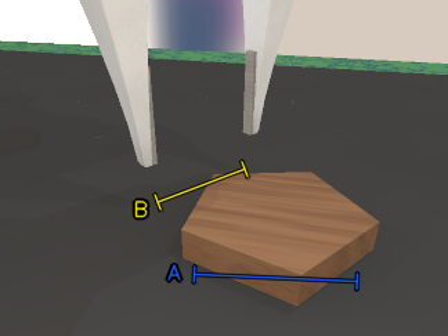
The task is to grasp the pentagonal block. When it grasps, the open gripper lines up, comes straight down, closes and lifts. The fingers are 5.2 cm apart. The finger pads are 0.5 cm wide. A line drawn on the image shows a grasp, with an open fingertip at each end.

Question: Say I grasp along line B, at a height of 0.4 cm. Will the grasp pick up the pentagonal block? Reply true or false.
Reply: false
